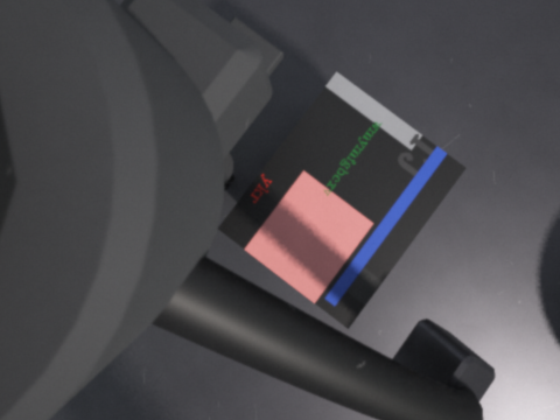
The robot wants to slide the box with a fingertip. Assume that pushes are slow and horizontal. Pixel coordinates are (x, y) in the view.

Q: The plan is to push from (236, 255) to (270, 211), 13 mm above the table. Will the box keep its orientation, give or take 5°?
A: No.
